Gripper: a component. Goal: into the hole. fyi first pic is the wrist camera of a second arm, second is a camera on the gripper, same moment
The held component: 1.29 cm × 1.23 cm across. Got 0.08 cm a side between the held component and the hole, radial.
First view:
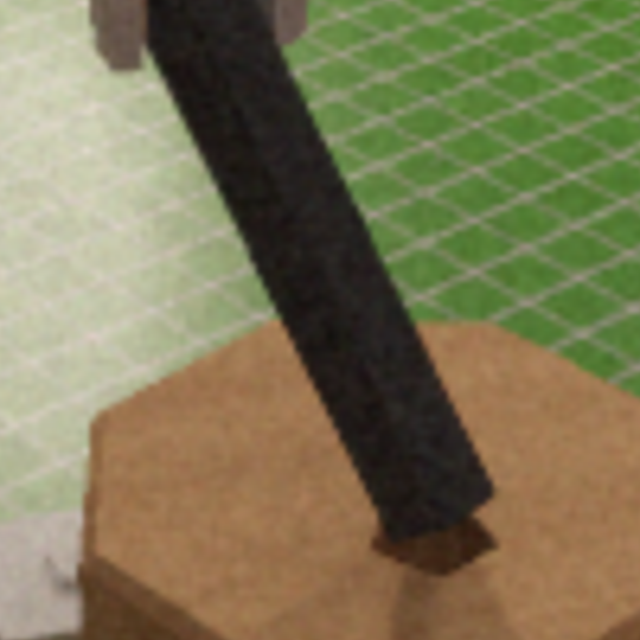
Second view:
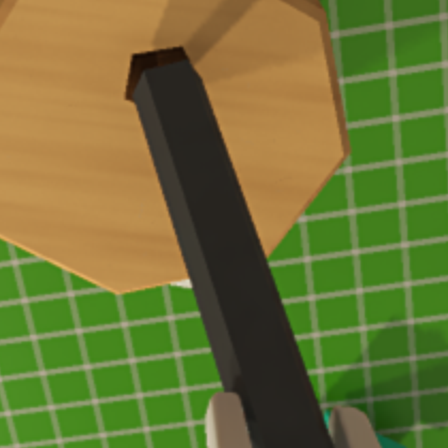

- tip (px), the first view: [443, 515]
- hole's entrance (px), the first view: [431, 535]
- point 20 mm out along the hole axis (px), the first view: [441, 388]
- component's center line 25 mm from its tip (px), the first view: [346, 316]
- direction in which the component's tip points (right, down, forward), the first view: [0.44, 0.88, 0.15]
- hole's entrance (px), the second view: [162, 80]
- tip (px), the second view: [166, 79]
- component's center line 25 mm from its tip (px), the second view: [208, 205]
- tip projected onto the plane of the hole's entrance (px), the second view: [164, 68]
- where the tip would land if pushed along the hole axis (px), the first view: [441, 547]
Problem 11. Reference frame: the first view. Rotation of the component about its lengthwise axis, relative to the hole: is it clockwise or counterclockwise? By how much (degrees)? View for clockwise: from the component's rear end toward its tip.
0°
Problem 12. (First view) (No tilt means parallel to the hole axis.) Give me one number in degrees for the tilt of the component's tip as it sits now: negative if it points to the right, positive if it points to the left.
-29°
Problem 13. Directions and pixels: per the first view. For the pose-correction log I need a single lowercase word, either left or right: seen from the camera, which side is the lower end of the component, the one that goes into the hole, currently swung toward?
right
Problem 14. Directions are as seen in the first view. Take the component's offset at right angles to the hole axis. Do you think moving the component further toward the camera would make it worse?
Yes
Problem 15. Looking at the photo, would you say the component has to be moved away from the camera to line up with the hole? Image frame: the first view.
Yes
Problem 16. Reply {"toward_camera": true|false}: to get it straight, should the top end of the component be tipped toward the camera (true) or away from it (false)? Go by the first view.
{"toward_camera": true}
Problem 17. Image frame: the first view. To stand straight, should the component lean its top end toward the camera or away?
toward
